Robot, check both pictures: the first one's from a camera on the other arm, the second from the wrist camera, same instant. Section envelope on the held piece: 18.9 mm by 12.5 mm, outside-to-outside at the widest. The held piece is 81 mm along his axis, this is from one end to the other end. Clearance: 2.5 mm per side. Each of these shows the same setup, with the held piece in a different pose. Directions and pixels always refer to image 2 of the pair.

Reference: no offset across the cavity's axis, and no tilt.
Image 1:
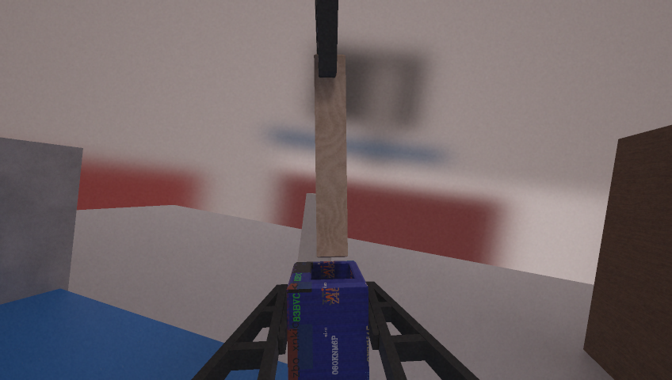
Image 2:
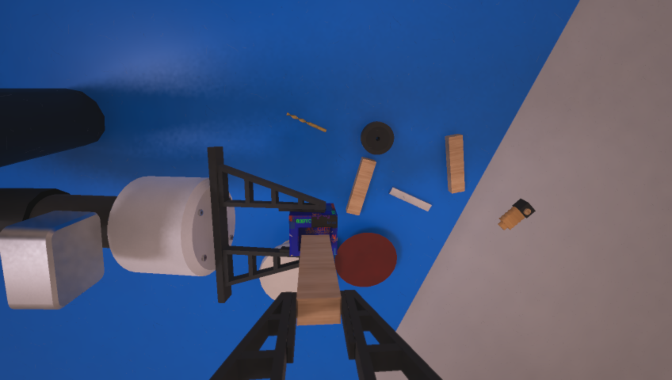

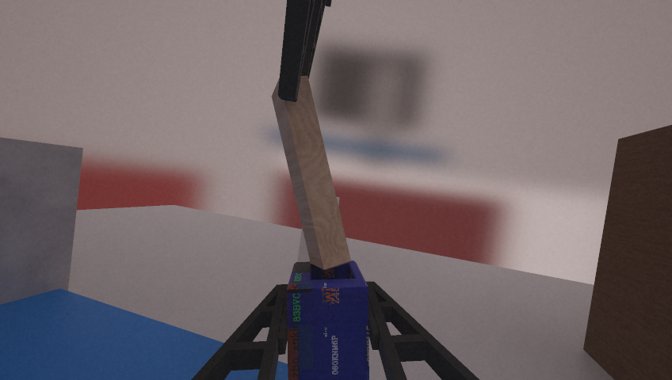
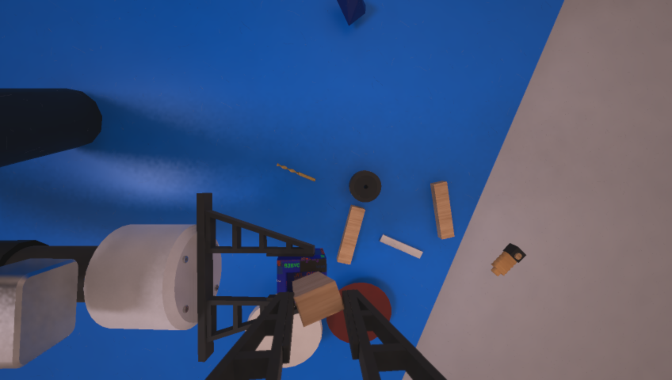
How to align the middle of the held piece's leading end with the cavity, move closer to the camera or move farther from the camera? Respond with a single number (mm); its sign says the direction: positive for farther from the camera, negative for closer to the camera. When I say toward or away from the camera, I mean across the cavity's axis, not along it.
0.3
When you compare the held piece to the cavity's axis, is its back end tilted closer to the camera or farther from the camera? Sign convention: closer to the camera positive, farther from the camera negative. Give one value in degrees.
12
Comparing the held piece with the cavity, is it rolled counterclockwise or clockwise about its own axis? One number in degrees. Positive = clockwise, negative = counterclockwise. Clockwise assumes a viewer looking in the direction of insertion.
-19
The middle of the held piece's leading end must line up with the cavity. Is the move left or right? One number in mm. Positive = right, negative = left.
-3.0
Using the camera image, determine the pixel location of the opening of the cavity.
(303, 284)
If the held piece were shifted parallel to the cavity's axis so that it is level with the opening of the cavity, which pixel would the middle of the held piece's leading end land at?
(308, 284)
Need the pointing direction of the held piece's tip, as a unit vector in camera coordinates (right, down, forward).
[-0.15, 0.21, 0.97]

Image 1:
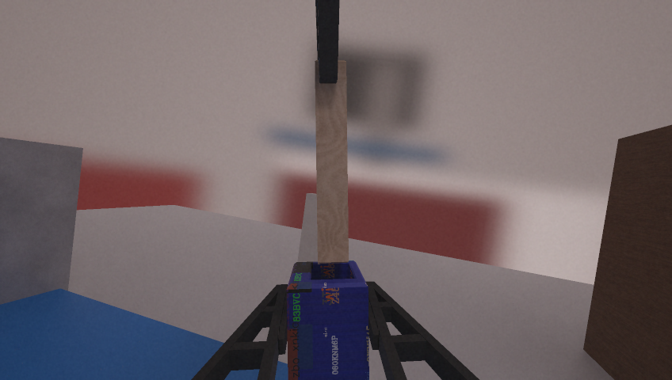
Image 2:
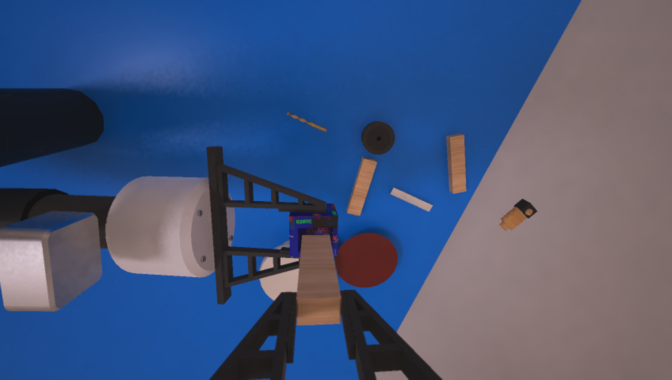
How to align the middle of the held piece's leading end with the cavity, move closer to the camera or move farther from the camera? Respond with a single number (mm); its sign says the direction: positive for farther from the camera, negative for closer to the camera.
-0.4
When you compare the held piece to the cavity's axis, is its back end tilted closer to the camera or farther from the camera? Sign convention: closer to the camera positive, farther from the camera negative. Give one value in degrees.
0
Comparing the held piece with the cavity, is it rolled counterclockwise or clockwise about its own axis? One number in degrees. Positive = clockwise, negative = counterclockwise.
0
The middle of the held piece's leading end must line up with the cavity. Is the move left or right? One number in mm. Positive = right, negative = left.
-0.1
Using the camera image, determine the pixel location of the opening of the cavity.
(315, 240)
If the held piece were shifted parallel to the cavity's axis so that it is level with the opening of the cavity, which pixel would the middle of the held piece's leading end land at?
(315, 240)
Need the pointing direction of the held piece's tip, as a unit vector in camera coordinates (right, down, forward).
[-0.08, -0.18, 0.98]
